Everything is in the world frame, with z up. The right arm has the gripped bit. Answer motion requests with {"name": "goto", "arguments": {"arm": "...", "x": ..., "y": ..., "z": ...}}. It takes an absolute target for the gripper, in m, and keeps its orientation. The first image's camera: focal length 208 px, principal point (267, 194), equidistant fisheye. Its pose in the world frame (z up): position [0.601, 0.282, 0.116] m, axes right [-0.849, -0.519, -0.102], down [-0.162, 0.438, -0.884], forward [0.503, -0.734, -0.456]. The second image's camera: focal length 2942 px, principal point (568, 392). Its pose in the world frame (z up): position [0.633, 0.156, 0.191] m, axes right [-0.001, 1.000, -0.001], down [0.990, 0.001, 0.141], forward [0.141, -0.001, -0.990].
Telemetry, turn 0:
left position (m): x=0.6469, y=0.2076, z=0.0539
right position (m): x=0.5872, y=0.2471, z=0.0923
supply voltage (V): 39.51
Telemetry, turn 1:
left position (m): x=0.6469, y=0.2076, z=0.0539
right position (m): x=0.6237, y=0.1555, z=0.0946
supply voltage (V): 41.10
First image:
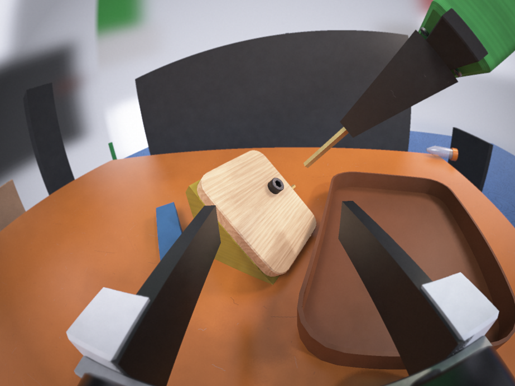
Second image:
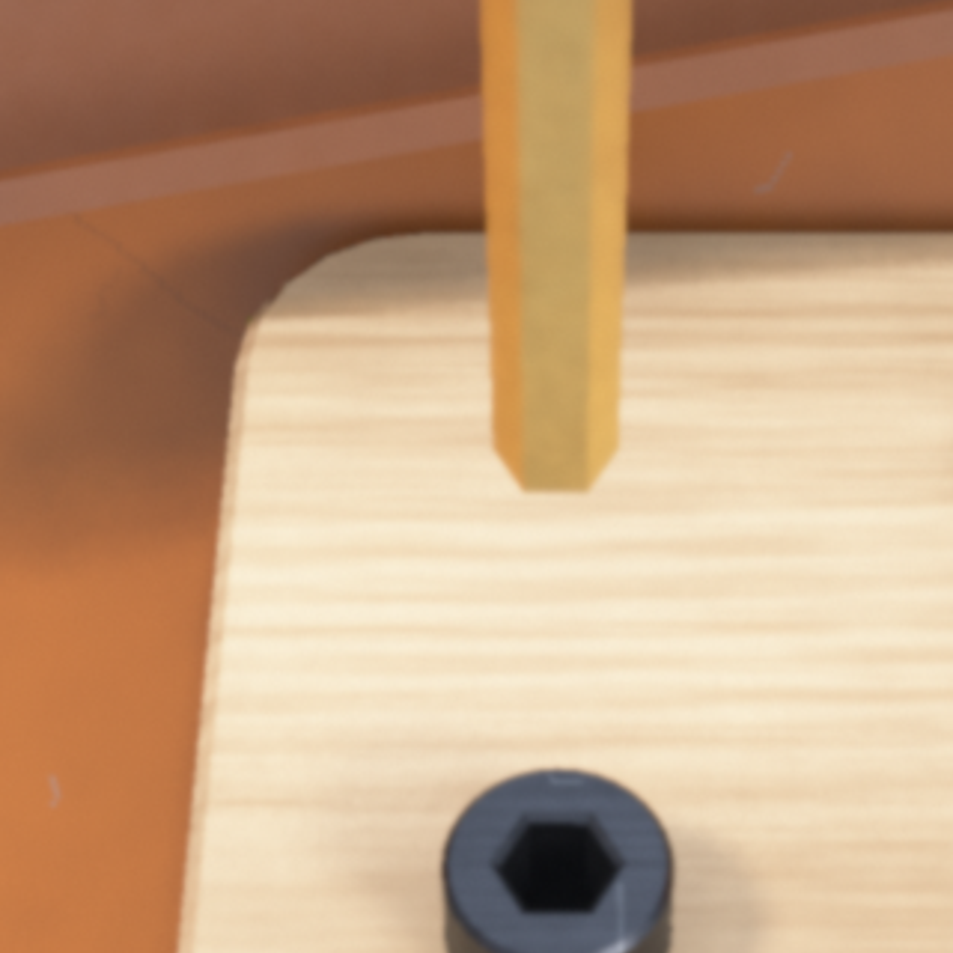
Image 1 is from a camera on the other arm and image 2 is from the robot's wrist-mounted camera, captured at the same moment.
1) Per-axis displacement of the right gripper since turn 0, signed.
x=0.0365, y=-0.0916, z=0.0023
